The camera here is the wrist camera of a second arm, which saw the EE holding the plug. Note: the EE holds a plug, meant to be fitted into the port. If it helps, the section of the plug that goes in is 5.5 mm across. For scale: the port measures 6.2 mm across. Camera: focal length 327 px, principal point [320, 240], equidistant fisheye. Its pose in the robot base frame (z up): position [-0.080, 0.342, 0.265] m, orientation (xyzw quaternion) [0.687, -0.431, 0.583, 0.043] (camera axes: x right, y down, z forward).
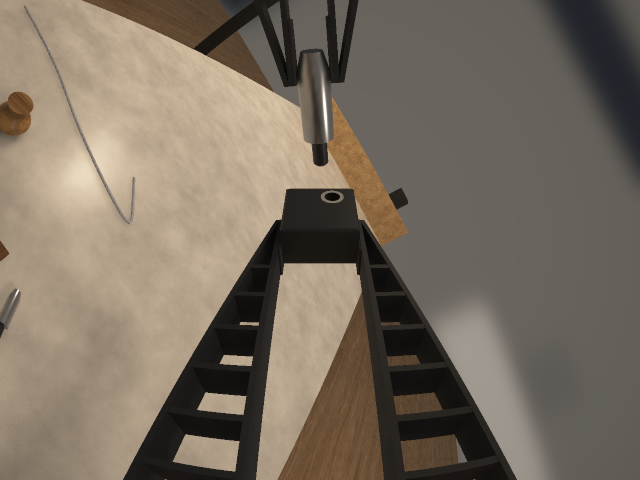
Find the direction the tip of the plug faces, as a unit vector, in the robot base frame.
[0.07, -0.88, -0.48]
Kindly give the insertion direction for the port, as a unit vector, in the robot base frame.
[0.00, -0.84, -0.54]
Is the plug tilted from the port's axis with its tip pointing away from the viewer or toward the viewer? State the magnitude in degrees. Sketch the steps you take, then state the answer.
If it were straight, the plug would be seen about 63° from end-on
It's seen about 59° from end-on
Its rear end leans 63 - 59 = 4° toward the viewer, so its tip points away from the viewer
Answer: away, 4°
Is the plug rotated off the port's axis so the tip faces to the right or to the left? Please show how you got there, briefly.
Tip at [320, 163]
30 mm back along its center line: [314, 85]
If it were straight, that would be at [321, 83]
The difference has a component of 6.4 px to the left
At about 3.11 px/mm, that's 6.4 / 3.11 = 2.1 mm
Its rear end leans asin(2.1 / 30) = 4° that way, so its tip points to the right
Answer: right
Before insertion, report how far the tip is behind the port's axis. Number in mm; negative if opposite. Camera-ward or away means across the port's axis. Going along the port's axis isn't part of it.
-0.3
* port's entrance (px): [332, 196]
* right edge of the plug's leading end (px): [326, 163]
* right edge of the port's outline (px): [340, 196]
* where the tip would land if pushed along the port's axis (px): [320, 196]
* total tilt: 6°
